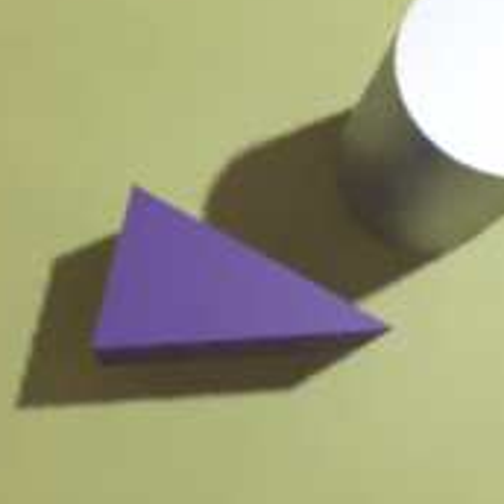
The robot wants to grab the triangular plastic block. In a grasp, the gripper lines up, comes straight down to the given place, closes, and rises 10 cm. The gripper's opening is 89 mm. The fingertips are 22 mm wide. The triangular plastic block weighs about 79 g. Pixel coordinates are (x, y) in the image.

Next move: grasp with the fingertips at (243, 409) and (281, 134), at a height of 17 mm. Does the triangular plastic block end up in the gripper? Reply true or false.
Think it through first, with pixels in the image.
Way in: clear.
The fingers overlap it by 27 mm from their tips.
Width at the pads: 26 mm
Once gripped, the pads press on it about 15° from head-on.
Weight: about 79 g
Center of mass: (201, 300), 17 mm horizontally from the middle of where it's gripped
The pads can hold that.
Answer: true
